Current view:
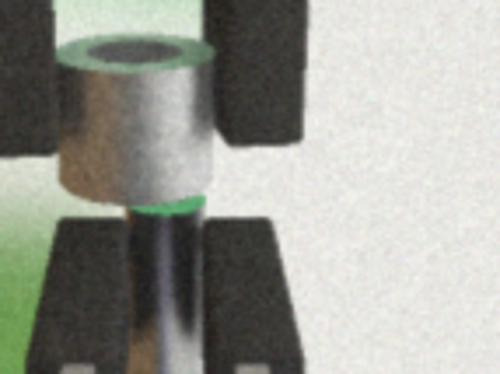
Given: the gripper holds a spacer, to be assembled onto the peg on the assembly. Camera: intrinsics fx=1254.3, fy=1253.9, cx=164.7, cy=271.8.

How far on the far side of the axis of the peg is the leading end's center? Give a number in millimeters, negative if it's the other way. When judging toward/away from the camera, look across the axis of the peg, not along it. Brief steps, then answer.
Leading end at (135, 179), peg at (165, 199)
Gap along the axis ≈ 6.7 mm
Pushed straight on, it lands at (136, 229)
Its miss has a component of 30.2 px toward the camera
Scale that way ≈ 2.69 px/mm
Offset = 30.2 / 2.69 = 11.2 mm
So: -11.2

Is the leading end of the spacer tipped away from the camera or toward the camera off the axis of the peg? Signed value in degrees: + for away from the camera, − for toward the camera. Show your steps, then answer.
Leading end at (135, 179)
10 mm back along its center line: (134, 101)
If it were straight, that would be at (135, 100)
The difference has a component of 0.3 px toward the camera
At about 2.22 px/mm, that's 0.3 / 2.22 = 0.1 mm
Its rear end leans asin(0.1 / 10) = 1° that way, so its leading end points away from the camera
So: 1

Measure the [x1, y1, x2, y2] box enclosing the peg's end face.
[123, 185, 206, 214]

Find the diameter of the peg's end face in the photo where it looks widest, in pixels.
83

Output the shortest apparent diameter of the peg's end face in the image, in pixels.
28

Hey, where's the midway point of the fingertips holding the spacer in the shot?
(134, 128)

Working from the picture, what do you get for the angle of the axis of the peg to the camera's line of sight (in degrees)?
70

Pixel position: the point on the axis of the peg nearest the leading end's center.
(165, 151)
